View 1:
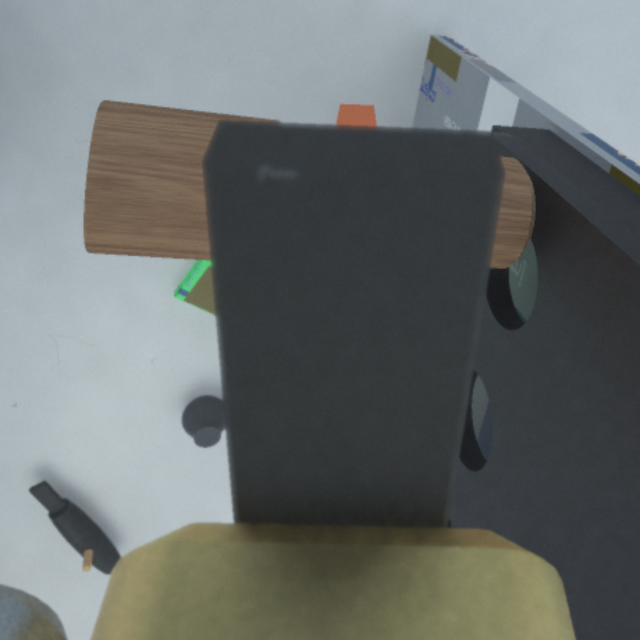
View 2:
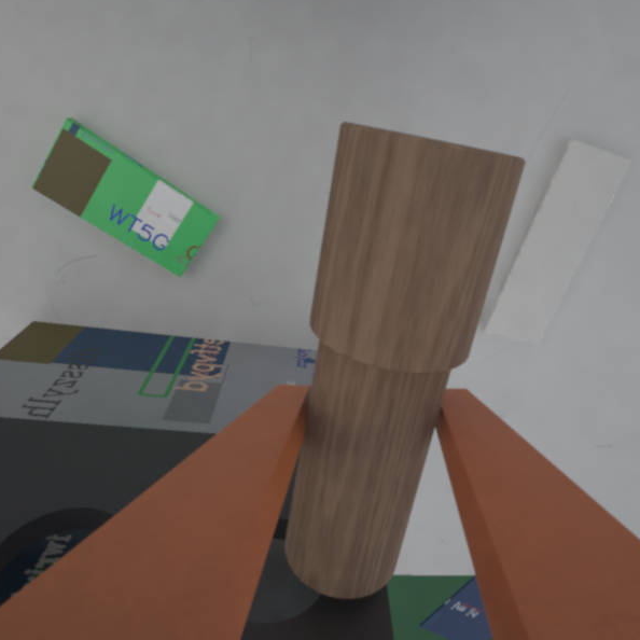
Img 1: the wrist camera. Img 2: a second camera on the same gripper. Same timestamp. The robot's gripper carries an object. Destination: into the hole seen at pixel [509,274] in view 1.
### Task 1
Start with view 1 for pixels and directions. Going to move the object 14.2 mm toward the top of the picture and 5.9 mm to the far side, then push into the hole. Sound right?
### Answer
Not yet. That move goes the wrong way. Tilt the object's back end 2.8° toward the bottom of the picture and 2.2° to the near side, pivoting on its tip. Shift the object 14.2 mm toward the bottom of the picture and 5.9 mm to the far side. Then guide it straight in.
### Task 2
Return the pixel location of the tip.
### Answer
[512, 213]
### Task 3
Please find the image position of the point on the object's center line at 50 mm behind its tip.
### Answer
[297, 194]
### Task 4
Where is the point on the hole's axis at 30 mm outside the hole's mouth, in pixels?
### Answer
[389, 273]
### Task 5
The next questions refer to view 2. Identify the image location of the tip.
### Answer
[340, 553]
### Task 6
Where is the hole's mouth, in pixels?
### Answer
[270, 564]
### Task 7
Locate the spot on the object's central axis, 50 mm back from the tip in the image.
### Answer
[383, 358]
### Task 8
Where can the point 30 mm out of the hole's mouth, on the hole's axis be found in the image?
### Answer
[283, 459]
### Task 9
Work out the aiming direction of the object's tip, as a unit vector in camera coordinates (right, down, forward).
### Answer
[-0.19, 0.92, 0.36]
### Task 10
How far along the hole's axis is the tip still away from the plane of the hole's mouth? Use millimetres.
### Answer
2.4 mm
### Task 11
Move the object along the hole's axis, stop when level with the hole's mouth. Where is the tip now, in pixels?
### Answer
[338, 561]
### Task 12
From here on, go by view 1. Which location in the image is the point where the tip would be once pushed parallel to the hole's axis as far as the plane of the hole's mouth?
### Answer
[522, 213]
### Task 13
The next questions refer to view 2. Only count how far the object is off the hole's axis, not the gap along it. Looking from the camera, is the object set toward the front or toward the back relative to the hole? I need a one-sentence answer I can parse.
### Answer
It is set toward the back.
